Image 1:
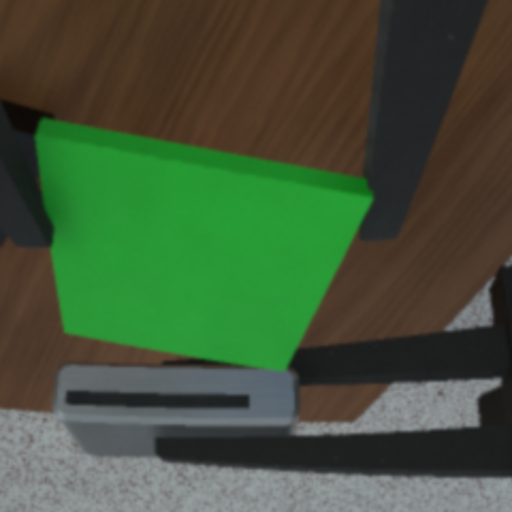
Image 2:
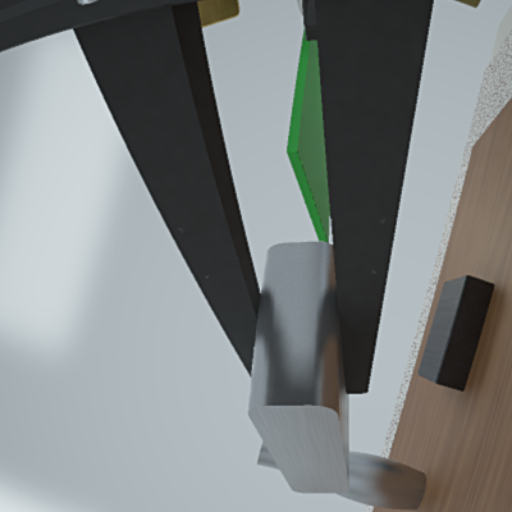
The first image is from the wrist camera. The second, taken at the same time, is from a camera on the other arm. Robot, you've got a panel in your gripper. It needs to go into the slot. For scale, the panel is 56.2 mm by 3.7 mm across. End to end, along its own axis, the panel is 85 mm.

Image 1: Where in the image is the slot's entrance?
(156, 400)
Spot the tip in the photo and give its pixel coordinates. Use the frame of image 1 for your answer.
(175, 346)
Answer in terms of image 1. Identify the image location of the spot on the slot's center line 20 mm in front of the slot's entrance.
(150, 379)
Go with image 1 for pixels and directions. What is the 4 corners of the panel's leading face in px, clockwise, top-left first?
(67, 319), (285, 358), (284, 371), (64, 332)
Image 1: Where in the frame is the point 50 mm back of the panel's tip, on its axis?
(189, 256)
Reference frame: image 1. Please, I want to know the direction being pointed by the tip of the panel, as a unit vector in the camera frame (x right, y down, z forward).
[-0.21, 0.54, 0.81]
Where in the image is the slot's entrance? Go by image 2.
(308, 328)
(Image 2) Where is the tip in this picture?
(309, 203)
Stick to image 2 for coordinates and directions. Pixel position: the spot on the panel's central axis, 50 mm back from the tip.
(316, 117)
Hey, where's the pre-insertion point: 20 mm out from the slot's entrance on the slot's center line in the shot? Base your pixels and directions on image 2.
(311, 280)
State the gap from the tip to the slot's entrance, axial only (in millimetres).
49.8 mm
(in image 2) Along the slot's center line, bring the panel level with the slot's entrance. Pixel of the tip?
(301, 312)
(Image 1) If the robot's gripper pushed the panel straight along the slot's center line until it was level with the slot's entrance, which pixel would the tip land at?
(186, 404)
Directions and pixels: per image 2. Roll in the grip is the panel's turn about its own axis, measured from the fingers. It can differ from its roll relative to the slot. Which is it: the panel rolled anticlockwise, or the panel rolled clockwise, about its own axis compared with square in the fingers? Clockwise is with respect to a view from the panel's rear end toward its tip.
clockwise
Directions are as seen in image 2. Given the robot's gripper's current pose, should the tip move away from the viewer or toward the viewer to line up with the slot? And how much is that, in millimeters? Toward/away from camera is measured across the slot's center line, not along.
away, 9.1 mm
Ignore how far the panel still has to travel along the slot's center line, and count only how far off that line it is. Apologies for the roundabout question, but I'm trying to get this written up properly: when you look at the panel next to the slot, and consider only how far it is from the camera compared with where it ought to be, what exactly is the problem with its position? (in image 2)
It's too close to the camera
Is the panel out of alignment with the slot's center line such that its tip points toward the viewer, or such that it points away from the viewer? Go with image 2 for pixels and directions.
away
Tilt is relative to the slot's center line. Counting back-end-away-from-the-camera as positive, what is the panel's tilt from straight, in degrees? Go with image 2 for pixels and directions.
-7 degrees
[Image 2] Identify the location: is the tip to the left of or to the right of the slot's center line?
left
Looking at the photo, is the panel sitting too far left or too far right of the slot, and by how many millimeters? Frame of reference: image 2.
Too far left, 2.5 mm
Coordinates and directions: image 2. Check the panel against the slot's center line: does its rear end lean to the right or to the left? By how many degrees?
left, 1 degree
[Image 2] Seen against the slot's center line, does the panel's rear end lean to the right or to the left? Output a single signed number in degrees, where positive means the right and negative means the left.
-1
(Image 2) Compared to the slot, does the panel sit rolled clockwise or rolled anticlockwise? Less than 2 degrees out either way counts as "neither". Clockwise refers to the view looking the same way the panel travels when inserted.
clockwise
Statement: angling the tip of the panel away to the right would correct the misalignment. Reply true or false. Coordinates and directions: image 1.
true
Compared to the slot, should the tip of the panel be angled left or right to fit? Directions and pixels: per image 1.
Right.
